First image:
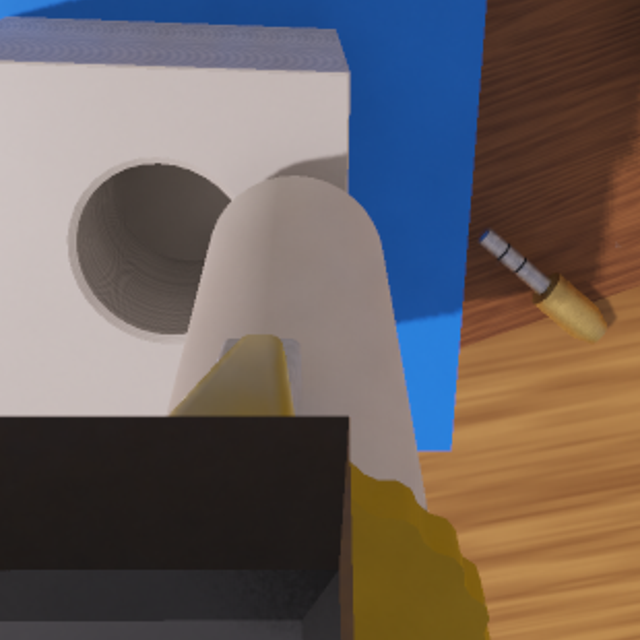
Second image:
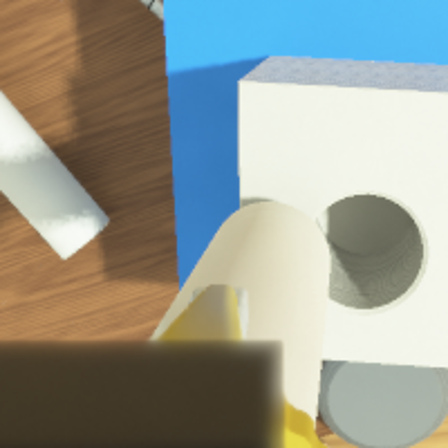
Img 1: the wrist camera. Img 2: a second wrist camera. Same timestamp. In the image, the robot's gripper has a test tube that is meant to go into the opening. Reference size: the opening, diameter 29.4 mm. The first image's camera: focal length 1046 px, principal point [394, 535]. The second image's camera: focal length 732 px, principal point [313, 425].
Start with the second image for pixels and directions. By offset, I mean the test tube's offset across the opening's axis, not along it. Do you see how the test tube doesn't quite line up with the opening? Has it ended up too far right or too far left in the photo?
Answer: It's ended up too far left.

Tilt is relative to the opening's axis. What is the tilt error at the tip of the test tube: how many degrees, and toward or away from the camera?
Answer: 2° away from the camera

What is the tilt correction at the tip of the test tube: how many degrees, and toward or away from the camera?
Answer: 2° toward the camera

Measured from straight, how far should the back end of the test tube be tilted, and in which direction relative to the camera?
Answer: 2°, away from the camera
